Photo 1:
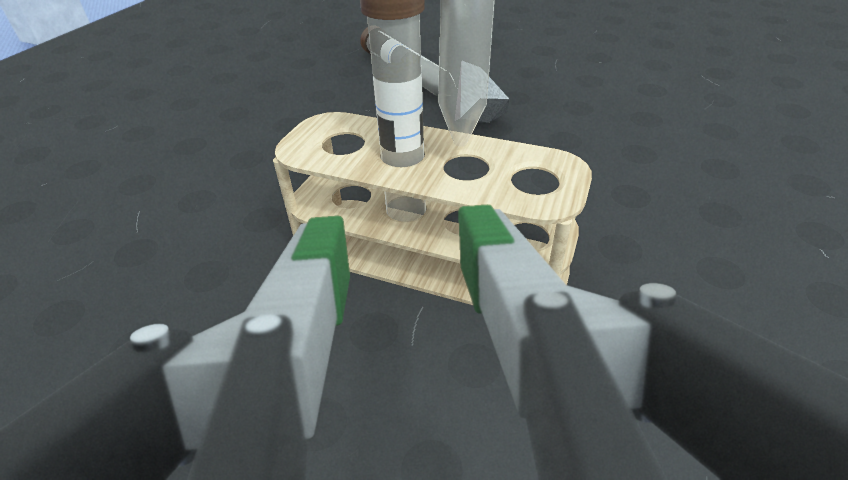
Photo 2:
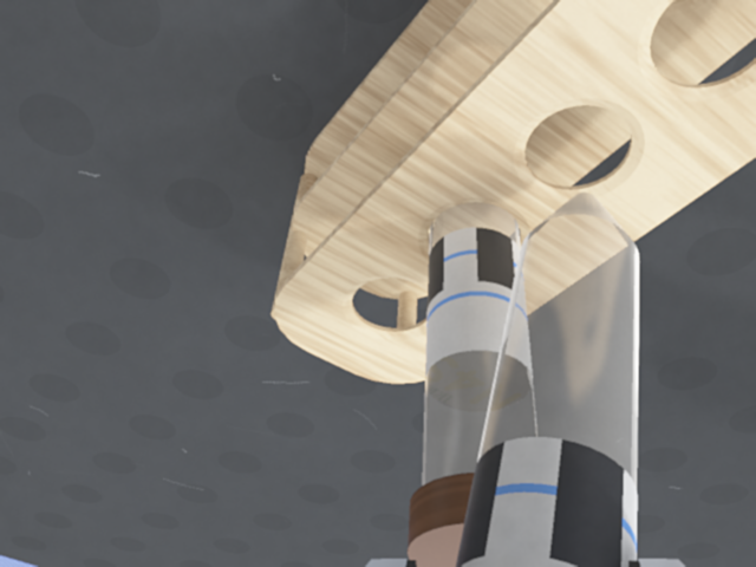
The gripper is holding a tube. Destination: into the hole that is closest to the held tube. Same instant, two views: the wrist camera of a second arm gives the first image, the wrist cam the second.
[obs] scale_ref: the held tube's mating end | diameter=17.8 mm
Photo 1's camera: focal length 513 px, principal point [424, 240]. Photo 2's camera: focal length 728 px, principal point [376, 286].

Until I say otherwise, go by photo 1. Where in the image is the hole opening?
[466, 164]
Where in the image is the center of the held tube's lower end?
[460, 144]
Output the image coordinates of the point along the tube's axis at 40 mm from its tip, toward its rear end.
[465, 32]
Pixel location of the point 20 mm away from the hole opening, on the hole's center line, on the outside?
[467, 119]
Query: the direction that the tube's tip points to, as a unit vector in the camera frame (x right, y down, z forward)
[-0.01, 0.87, 0.50]
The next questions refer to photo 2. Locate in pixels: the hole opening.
[578, 153]
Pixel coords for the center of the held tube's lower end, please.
[584, 203]
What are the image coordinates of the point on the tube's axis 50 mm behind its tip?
[558, 437]
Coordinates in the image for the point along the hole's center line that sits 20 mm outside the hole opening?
[593, 231]
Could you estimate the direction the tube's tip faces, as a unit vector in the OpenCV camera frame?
[0.27, -0.65, 0.72]
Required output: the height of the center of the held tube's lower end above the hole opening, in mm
10 mm
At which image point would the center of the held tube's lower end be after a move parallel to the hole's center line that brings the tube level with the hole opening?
[577, 166]
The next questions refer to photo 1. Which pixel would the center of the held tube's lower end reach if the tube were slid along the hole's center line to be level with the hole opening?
[459, 166]
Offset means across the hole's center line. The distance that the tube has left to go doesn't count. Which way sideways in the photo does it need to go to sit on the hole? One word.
right
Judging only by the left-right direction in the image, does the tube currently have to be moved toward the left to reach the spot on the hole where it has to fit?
No
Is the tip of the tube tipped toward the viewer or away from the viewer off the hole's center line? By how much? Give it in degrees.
Toward, 12.6°
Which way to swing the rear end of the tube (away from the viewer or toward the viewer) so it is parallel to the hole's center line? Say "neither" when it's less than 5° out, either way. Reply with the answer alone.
Toward
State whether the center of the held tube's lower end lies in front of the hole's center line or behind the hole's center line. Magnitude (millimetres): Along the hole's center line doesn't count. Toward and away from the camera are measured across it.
In front, 1 mm
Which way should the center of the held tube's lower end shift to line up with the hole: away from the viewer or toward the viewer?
Away
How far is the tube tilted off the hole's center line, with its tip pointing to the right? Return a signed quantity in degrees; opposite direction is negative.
-1.4
